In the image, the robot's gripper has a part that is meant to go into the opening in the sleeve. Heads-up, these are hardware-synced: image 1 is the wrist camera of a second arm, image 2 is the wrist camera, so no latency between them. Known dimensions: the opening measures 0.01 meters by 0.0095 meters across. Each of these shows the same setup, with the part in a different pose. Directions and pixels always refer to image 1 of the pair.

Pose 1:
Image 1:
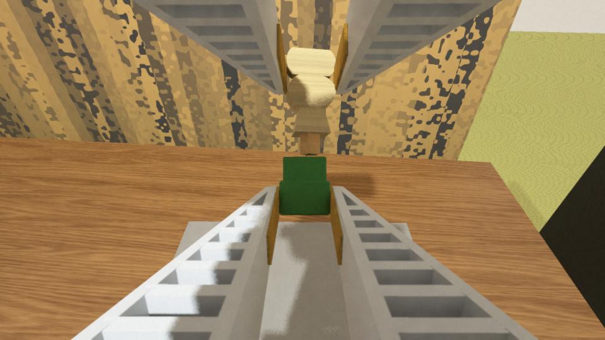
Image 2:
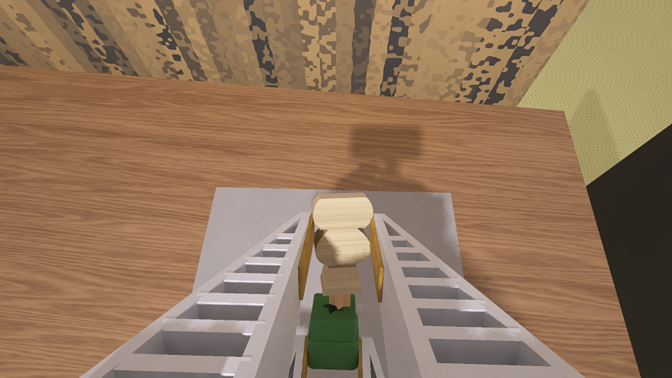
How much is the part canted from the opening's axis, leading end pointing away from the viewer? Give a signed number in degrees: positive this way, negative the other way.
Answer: 0
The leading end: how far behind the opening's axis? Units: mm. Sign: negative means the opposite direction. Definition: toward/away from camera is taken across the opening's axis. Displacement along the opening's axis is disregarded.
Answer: 0
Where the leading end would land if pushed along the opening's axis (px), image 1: (310, 158)

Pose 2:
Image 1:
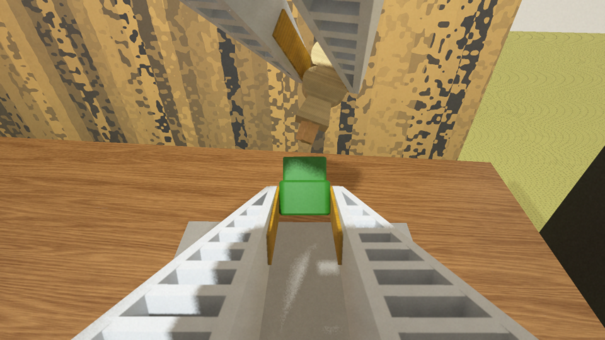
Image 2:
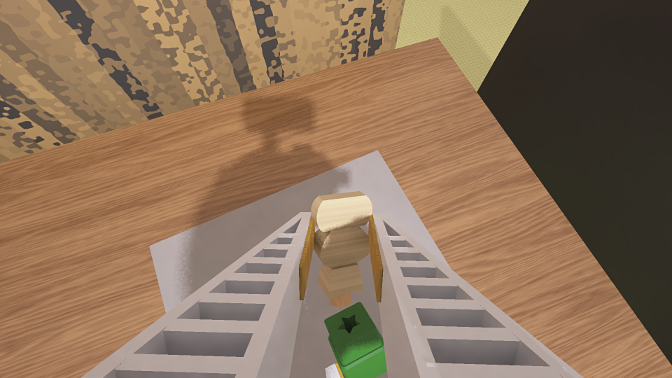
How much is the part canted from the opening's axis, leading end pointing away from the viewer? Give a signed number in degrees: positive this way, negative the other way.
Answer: -1
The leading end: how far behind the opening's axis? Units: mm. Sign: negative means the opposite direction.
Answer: 4
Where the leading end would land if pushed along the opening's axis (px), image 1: (304, 159)

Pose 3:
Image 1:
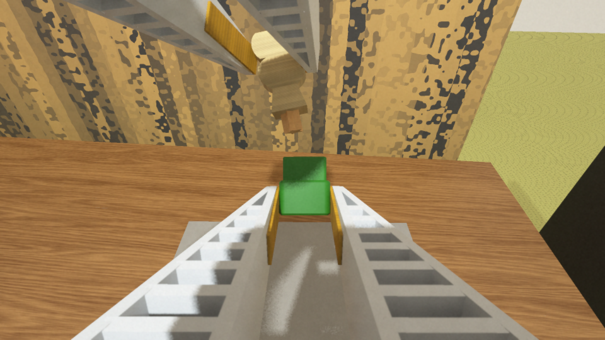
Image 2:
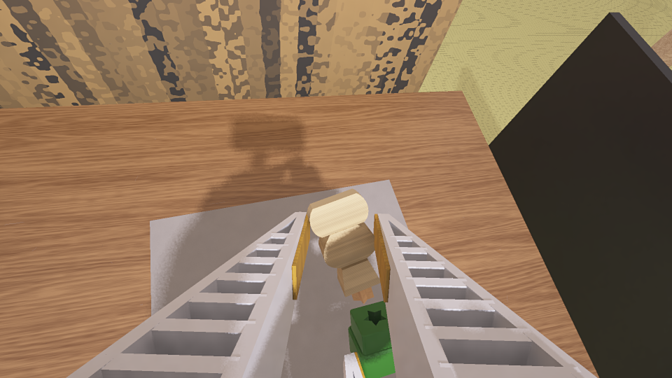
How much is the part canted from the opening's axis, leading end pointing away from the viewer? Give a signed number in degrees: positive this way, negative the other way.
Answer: 0
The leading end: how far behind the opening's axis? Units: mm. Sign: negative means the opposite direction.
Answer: 0
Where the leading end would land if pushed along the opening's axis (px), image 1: (294, 158)

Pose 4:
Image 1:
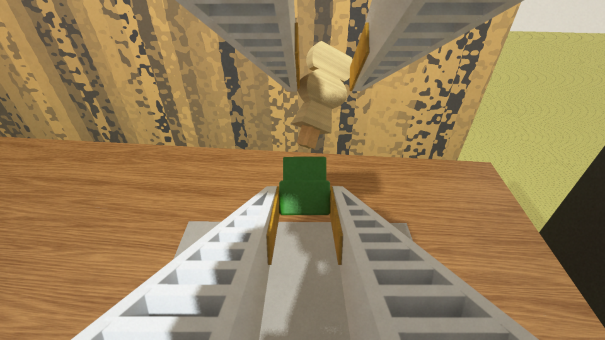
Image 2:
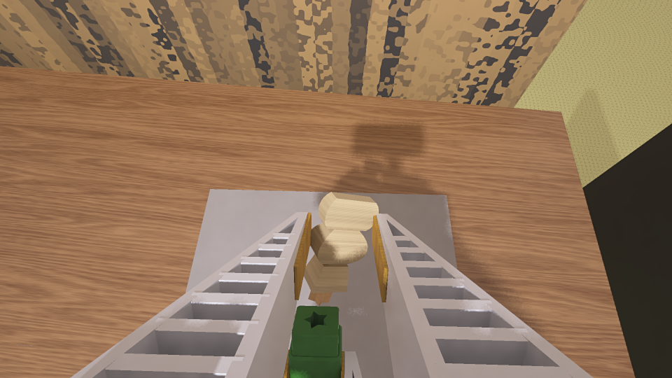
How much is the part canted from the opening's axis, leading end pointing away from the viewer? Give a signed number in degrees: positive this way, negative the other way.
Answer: 1
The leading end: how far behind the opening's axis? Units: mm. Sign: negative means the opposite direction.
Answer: 5
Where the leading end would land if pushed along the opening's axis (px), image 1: (305, 160)

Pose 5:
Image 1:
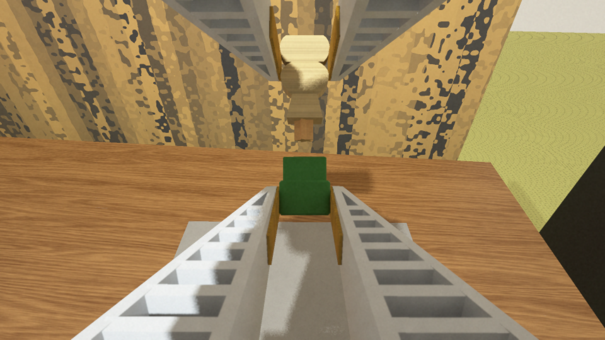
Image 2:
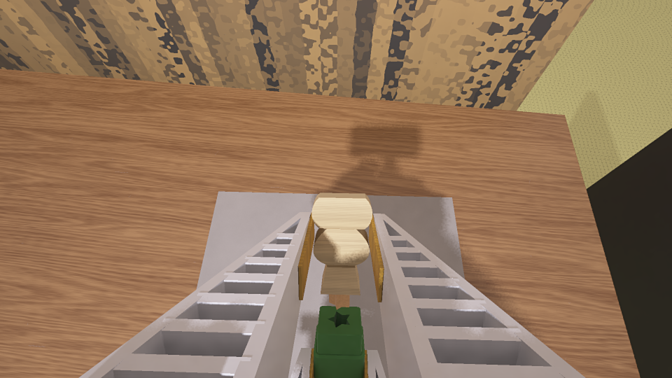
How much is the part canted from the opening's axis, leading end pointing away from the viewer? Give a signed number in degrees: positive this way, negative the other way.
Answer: 0
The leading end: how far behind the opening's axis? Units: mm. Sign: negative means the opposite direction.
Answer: 0
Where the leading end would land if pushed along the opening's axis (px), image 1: (304, 158)
